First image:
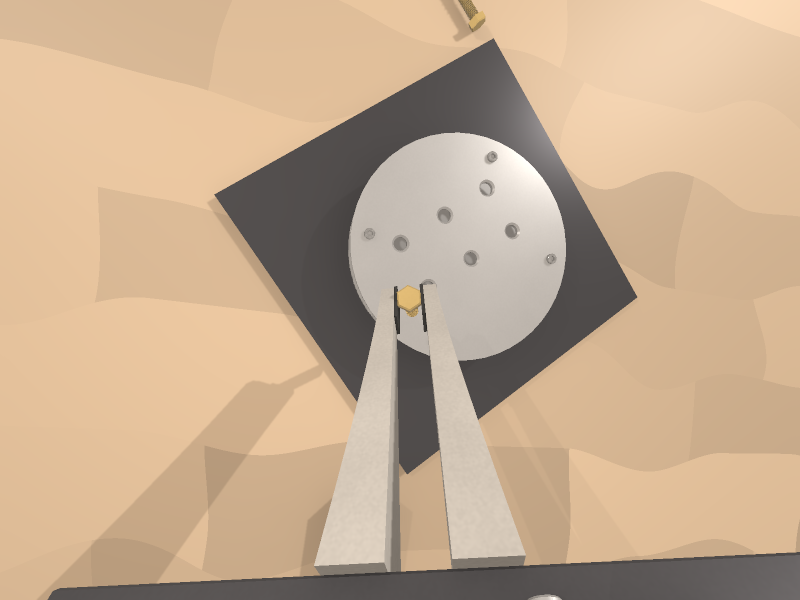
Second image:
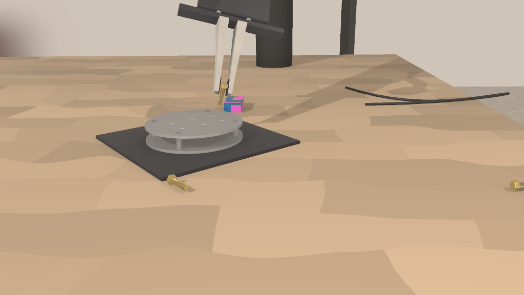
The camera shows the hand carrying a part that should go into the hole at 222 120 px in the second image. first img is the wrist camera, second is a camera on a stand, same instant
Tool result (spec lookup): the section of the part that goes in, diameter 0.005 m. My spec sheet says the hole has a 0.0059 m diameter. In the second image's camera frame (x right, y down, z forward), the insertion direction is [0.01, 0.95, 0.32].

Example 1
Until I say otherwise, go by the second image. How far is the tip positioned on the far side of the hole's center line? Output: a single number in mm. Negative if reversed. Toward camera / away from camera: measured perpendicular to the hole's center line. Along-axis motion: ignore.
28.3

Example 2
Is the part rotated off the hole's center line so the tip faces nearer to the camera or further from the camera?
Further

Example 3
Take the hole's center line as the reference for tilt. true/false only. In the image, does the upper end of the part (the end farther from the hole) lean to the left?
false

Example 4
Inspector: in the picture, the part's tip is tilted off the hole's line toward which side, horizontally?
Left

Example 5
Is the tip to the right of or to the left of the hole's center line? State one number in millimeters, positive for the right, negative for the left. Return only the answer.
-2.3

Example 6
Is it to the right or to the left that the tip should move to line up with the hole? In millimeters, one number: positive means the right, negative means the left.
2.3
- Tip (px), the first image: (412, 311)
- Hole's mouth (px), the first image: (400, 243)
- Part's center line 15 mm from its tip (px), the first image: (410, 303)
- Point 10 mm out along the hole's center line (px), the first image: (405, 239)
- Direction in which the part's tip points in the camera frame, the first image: [0.08, 0.21, 0.97]
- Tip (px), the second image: (219, 104)
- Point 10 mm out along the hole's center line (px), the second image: (221, 111)
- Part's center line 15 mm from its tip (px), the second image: (222, 92)
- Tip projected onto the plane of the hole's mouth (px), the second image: (219, 113)
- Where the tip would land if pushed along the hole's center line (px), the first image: (406, 310)

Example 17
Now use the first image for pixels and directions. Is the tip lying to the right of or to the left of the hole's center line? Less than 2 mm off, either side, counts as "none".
Right

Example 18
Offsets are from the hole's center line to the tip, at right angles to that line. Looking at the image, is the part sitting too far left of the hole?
No
